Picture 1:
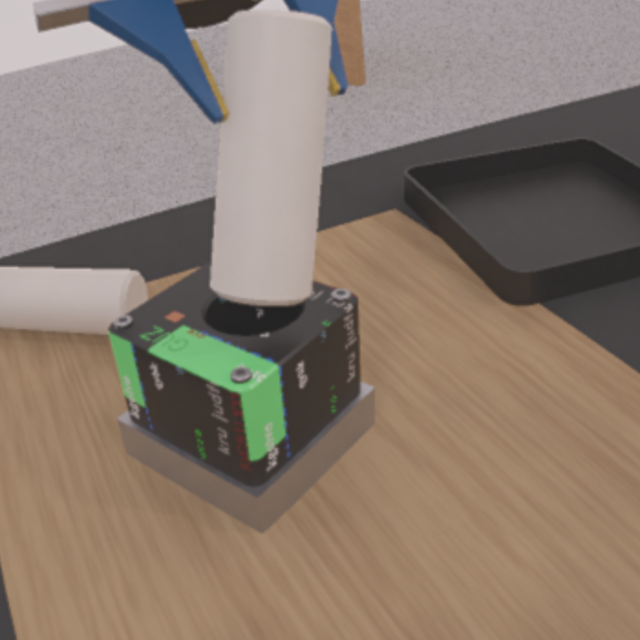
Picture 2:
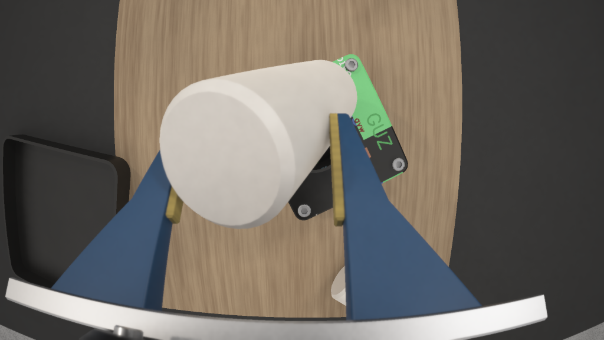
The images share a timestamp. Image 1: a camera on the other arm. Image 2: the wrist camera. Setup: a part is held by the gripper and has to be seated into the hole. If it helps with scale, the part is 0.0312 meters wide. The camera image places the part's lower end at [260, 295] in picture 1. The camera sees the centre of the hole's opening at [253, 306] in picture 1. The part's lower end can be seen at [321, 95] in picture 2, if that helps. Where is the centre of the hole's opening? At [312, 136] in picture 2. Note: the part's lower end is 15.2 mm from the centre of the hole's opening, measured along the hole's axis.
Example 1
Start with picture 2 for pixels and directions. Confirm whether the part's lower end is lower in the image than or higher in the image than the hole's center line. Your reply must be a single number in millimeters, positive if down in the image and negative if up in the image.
-18.2
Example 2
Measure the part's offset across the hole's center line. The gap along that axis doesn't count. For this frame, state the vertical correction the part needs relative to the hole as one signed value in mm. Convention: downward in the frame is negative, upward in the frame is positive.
-18.2 mm
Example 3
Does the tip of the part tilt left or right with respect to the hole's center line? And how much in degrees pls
Right, 17°
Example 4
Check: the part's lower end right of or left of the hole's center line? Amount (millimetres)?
Right, 3.7 mm
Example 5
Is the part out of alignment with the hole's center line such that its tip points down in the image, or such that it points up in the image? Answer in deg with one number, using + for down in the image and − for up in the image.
-13
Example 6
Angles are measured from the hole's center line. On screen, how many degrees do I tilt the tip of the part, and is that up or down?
13°, down
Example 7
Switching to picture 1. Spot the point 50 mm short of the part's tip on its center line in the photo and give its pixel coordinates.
[272, 132]
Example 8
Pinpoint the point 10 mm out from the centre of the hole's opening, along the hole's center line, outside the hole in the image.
[250, 281]
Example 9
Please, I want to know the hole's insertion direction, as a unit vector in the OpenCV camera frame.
[0.13, 0.88, 0.46]
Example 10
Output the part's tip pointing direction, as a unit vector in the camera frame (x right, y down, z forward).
[-0.07, 0.98, 0.17]
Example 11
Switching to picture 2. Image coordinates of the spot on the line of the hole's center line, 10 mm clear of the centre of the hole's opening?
[312, 137]
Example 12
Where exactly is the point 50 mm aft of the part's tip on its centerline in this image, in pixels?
[279, 121]
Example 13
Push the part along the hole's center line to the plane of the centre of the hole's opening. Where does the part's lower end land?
[320, 98]
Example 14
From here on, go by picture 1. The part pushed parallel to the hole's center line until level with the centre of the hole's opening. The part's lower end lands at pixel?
[265, 335]
